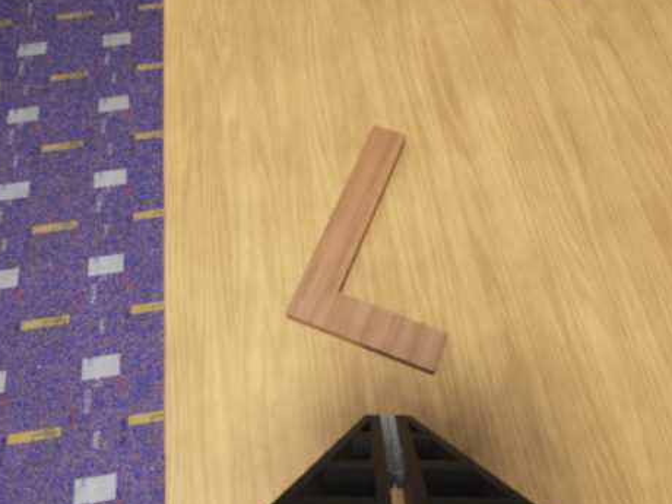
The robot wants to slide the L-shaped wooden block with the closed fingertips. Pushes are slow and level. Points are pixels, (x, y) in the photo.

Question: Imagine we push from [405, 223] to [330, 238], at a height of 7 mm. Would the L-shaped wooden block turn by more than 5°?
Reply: Yes

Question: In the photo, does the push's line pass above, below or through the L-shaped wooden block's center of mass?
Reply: Above it

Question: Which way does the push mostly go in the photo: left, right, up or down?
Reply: left
